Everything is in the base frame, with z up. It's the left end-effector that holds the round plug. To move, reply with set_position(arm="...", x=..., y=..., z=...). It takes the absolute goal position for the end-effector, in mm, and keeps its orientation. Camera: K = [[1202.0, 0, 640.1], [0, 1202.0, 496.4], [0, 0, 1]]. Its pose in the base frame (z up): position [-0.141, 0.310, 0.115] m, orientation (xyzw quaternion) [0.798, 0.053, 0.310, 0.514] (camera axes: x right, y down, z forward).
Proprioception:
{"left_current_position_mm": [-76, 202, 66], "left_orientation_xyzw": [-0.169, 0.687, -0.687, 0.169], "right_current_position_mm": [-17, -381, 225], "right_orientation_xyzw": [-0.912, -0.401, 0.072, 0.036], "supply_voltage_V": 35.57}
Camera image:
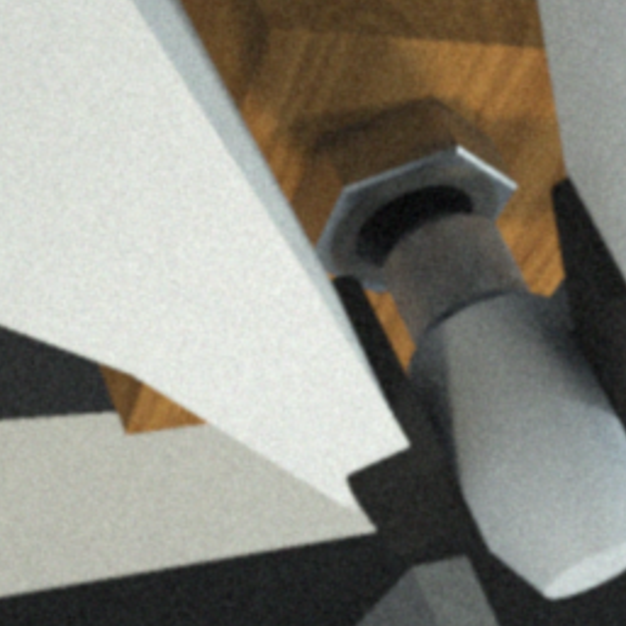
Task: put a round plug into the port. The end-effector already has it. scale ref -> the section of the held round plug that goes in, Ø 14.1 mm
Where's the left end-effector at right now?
[-76, 202, 66]

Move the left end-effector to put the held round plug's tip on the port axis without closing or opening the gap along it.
set_position(arm="left", x=-77, y=200, z=66)
